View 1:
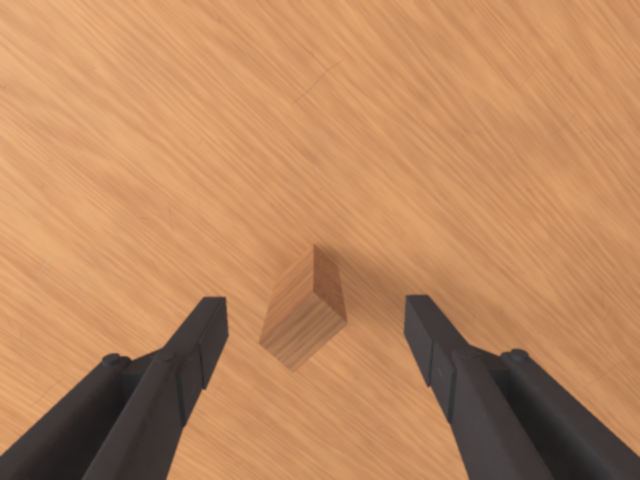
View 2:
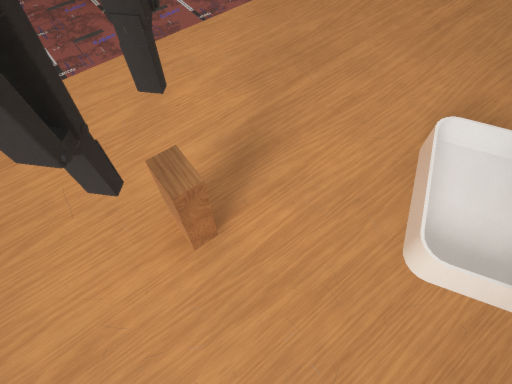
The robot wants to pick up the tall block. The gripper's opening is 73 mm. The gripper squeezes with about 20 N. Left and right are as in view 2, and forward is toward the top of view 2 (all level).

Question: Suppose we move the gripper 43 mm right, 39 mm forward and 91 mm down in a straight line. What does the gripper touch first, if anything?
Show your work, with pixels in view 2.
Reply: Path of the gripper's tip: [131, 132] to [219, 169]
Height above the table: 113 mm to 22 mm
After 36 mm, a finger hits the tall block at [164, 188].
Answer: The tall block
